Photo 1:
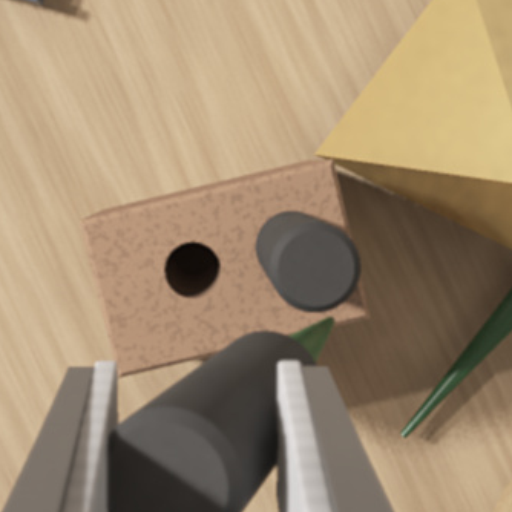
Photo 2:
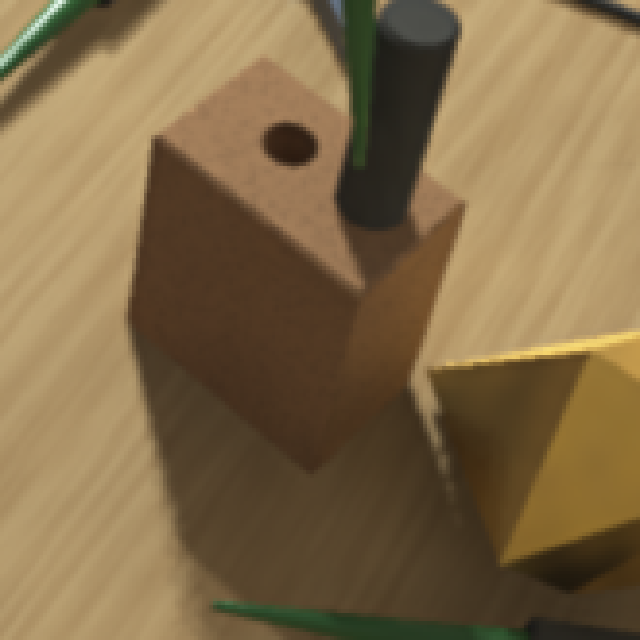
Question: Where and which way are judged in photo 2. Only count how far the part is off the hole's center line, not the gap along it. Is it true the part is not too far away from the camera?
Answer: Yes
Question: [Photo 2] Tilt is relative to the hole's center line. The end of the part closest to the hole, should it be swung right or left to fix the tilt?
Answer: It should be swung left.
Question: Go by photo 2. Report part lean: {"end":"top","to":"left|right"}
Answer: {"end":"top","to":"left"}
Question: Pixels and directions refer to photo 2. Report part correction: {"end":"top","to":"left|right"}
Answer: {"end":"top","to":"right"}
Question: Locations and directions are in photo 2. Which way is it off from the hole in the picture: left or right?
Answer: Right
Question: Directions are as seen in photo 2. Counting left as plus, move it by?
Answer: 11.1 mm
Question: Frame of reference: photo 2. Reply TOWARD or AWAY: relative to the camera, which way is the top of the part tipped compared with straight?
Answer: AWAY
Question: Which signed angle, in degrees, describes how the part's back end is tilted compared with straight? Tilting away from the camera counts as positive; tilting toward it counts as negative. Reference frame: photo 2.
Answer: +9°
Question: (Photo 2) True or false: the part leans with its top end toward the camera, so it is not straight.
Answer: False
